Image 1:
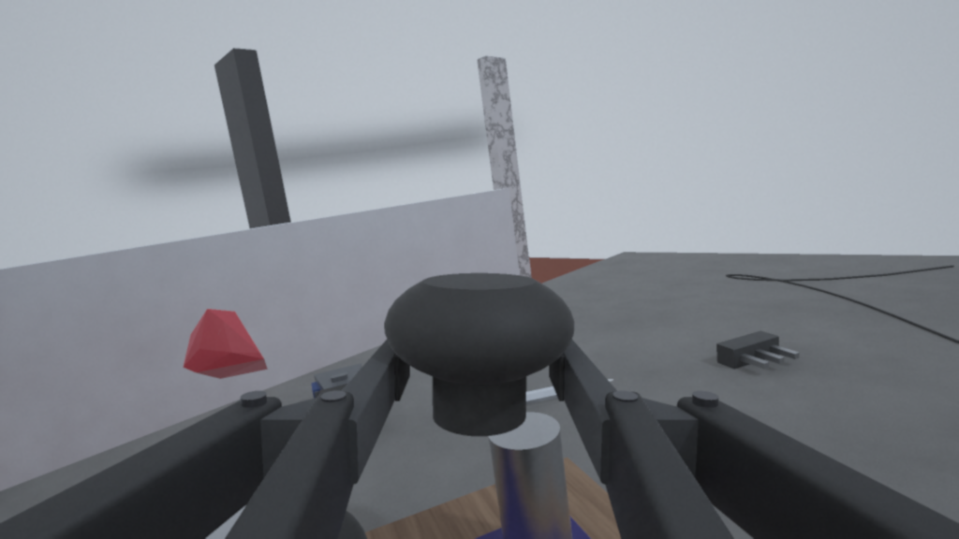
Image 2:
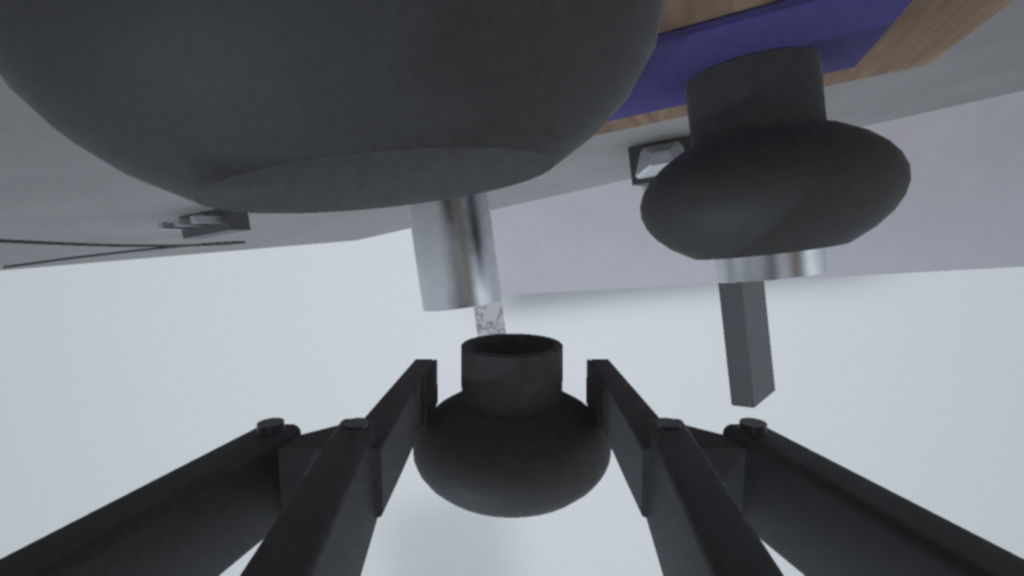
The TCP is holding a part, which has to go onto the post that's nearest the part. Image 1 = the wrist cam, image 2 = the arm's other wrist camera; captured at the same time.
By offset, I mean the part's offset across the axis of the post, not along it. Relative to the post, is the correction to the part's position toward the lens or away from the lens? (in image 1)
Away from the lens
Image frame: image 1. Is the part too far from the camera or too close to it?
Too close to the camera, by 8.8 mm.
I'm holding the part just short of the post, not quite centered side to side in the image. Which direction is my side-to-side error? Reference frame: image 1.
Leftward.
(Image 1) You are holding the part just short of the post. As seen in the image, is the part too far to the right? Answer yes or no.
No
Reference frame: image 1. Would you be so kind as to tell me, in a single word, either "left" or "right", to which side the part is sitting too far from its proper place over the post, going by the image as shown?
left
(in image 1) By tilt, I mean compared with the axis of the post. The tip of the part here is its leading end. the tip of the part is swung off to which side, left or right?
left
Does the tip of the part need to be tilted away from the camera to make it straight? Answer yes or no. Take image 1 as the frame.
yes
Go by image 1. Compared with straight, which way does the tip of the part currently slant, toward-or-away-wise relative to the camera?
Toward the camera
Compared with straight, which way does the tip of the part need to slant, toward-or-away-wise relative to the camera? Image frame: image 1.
Away from the camera
